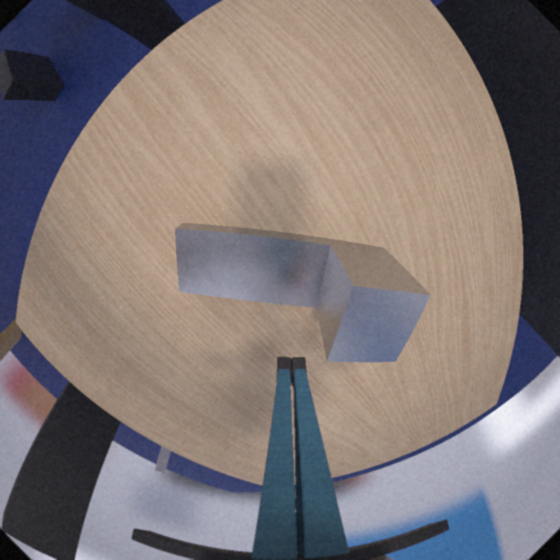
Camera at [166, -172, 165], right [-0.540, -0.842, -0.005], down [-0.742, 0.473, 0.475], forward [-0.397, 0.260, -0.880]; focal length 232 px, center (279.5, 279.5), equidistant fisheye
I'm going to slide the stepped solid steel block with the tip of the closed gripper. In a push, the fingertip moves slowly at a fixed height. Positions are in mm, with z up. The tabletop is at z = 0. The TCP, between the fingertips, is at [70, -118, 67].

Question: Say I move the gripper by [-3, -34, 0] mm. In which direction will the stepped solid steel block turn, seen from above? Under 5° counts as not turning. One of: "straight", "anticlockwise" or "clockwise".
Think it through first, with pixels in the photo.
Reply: The push goes from [290, 362] to [342, 343].
In the photo, it goes mostly right.
The center of mass is at [322, 285]. Projected to the push's height, it's at [334, 322].
The push's line passes below the center of mass.
Pushing right, below the center of mass, turns it counterclockwise.
Answer: anticlockwise

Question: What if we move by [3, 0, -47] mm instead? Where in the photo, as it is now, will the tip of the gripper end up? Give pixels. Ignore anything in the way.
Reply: [286, 314]

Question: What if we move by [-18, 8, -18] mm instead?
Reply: [293, 362]
